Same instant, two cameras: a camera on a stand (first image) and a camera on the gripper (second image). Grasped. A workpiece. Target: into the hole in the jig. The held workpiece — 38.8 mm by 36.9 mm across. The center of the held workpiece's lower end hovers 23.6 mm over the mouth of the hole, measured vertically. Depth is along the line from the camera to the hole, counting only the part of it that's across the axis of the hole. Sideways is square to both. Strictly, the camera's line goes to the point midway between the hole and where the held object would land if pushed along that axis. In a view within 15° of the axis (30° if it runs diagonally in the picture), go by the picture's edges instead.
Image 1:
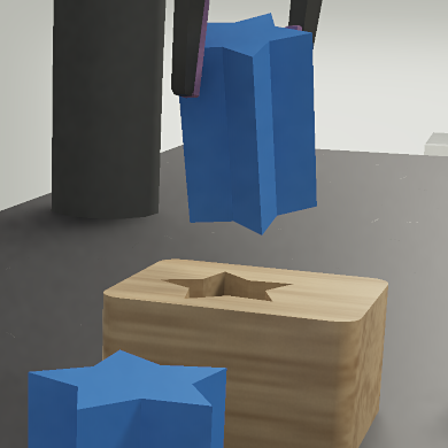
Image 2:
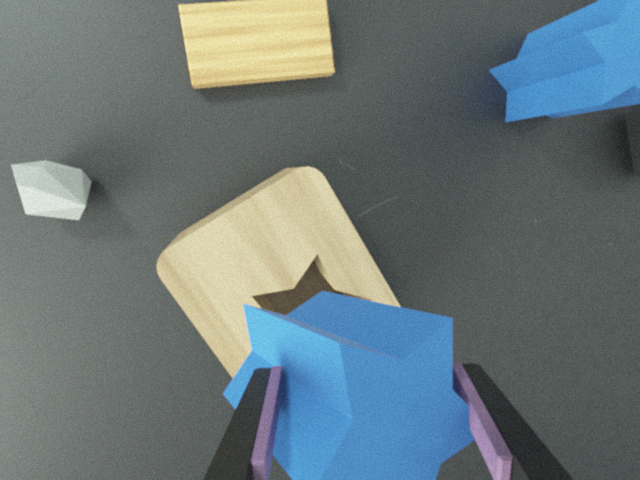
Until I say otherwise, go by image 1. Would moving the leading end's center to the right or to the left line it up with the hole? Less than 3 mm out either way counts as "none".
left

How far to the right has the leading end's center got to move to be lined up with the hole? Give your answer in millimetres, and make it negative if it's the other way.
-6.0

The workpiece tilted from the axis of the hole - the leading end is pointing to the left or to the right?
right

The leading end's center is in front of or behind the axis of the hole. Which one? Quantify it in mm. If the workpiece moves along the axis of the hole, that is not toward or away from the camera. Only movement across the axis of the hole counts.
behind, 9.0 mm

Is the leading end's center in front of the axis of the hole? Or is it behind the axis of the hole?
behind

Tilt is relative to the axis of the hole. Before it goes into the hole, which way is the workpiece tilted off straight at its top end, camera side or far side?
Camera side

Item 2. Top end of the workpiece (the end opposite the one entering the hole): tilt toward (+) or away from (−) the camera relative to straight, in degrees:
17°

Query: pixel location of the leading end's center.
[250, 205]

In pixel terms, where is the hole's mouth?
[226, 286]

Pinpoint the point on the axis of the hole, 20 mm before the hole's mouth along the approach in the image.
[229, 221]

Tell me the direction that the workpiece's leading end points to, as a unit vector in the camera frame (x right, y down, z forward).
[0.08, 0.86, 0.51]

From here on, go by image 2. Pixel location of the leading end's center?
[289, 354]

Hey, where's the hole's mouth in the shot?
[312, 317]

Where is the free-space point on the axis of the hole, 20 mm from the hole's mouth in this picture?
[323, 339]

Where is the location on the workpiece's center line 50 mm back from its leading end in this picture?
[394, 416]

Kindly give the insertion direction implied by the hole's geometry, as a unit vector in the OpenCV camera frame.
[-0.19, -0.14, 0.97]

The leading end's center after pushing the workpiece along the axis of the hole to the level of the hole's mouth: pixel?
[280, 326]

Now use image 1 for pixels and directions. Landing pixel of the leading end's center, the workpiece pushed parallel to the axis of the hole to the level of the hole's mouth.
[246, 281]

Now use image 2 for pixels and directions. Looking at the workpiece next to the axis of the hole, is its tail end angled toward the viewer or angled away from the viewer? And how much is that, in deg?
toward, 3 degrees

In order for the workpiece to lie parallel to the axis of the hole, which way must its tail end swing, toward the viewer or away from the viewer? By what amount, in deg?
away, 3 degrees
